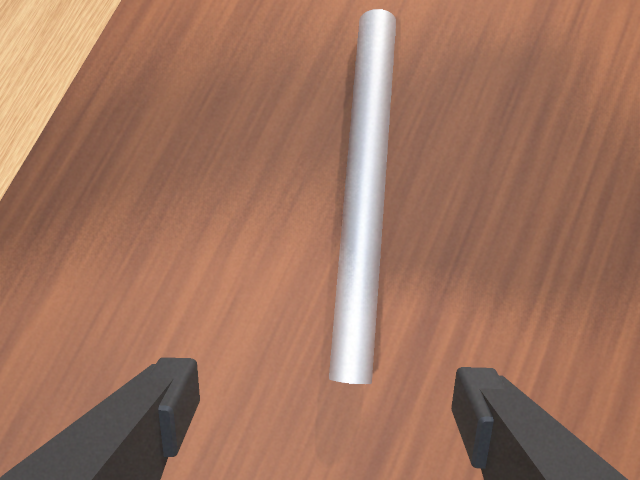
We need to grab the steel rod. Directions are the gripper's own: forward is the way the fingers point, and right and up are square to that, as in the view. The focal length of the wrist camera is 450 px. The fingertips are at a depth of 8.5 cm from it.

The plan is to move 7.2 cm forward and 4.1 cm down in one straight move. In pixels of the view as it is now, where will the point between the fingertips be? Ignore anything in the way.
(326, 357)

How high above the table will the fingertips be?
2.4 cm

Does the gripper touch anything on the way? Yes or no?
No

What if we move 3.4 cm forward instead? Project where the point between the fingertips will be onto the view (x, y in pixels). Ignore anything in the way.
(327, 302)

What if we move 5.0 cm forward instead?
(328, 277)

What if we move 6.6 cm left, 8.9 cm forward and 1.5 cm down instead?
(159, 268)
